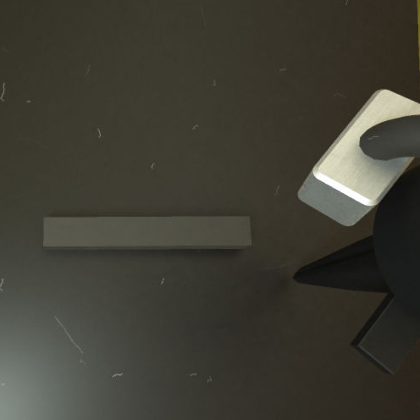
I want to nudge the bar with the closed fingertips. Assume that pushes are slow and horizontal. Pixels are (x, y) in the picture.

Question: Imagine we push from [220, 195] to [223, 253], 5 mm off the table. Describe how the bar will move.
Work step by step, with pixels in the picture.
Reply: In the picture, it goes mostly down.
The center of mass is at [145, 233].
The push's line passes right of the center of mass.
Pushing down, right of the center of mass, turns it clockwise.
Answer: It slides, and turns clockwise by about 20° (seen from above).
